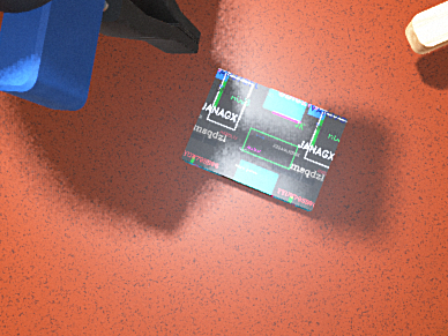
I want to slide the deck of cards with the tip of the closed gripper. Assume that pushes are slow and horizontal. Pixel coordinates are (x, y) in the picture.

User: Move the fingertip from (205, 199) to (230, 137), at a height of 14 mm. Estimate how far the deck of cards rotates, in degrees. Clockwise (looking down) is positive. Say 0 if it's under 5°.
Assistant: 22
